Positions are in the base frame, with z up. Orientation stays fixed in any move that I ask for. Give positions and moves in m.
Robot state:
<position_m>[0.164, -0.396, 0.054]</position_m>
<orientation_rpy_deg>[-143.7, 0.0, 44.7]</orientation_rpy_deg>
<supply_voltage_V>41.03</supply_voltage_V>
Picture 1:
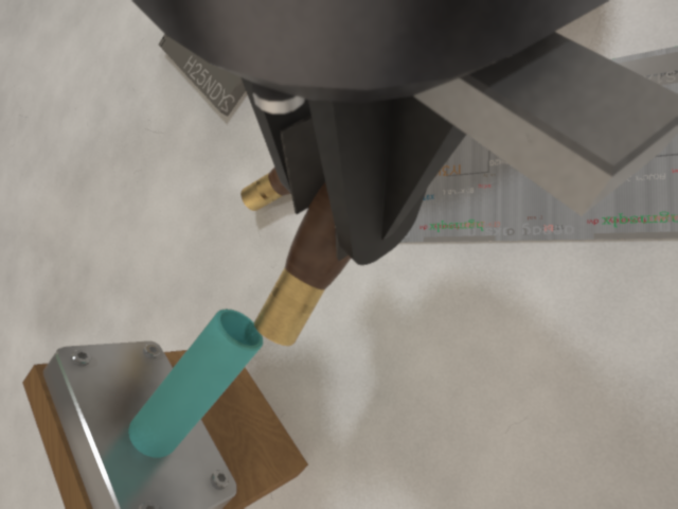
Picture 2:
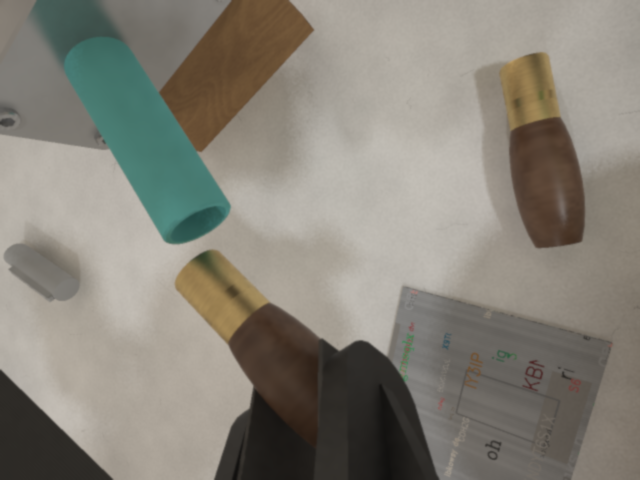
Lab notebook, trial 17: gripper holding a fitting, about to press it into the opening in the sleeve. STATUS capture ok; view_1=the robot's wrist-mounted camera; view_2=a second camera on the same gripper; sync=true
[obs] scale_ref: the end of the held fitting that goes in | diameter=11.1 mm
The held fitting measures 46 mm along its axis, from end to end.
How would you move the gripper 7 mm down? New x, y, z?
[0.164, -0.396, 0.047]
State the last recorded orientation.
[-143.7, 0.0, 44.7]
